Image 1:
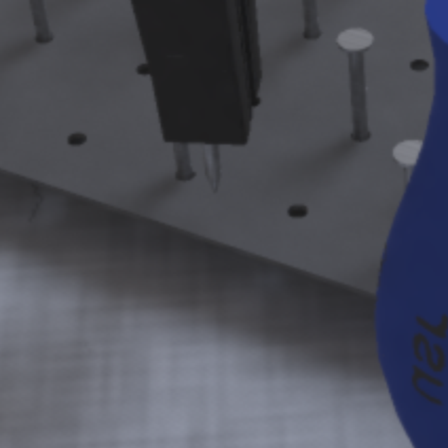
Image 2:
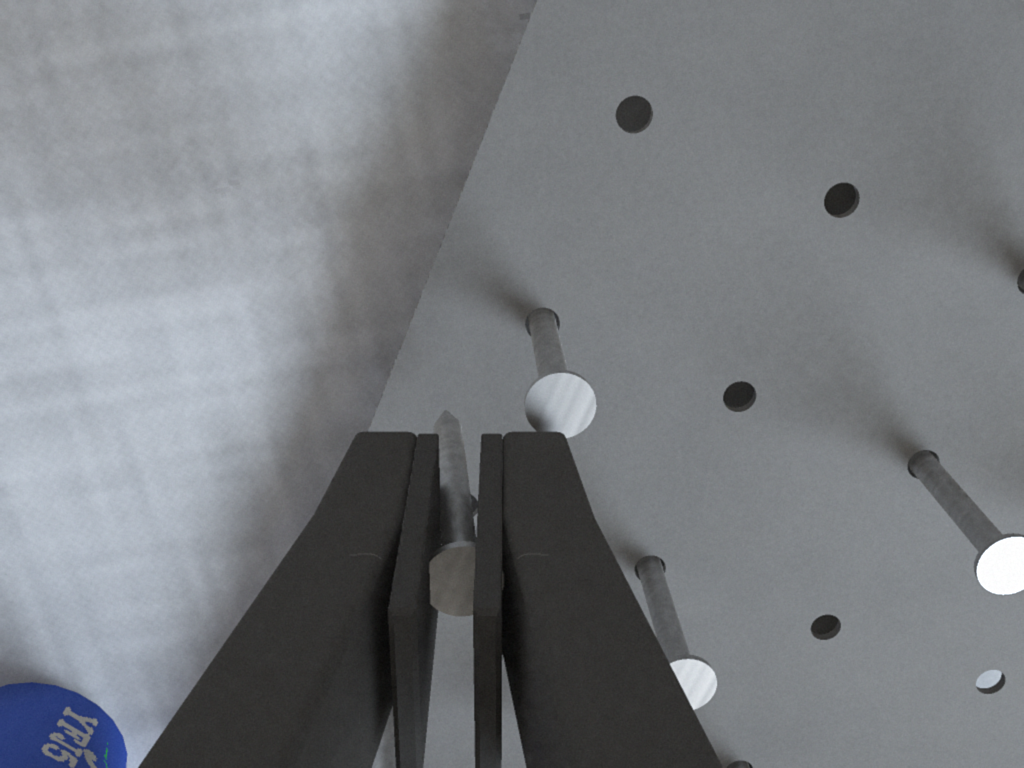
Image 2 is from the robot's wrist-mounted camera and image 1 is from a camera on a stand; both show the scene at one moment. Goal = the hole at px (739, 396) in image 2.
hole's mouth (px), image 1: [251, 101]
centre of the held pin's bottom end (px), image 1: [215, 192]
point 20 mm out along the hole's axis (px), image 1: [243, 34]
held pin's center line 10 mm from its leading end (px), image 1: [211, 157]
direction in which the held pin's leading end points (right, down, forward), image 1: [0.02, 0.73, 0.68]
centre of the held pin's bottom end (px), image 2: [445, 411]
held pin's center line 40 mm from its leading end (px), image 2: [461, 567]
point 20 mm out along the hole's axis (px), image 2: [776, 459]
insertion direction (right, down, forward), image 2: [-0.04, -0.39, 0.92]
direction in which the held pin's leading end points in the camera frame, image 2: [-0.09, -0.38, 0.92]
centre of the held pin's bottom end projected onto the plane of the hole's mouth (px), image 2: [446, 393]
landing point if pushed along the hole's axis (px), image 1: [218, 213]

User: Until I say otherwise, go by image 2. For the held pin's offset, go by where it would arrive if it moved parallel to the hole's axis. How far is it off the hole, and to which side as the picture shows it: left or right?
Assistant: 39.9 mm to the left

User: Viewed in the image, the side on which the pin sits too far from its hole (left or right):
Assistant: Left

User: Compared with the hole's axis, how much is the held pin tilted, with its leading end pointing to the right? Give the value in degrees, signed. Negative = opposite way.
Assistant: -3

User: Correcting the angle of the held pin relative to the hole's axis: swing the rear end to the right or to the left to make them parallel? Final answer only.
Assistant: left

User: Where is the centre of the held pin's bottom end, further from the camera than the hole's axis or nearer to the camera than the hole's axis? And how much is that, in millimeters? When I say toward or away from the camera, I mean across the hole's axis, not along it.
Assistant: nearer, 13.3 mm
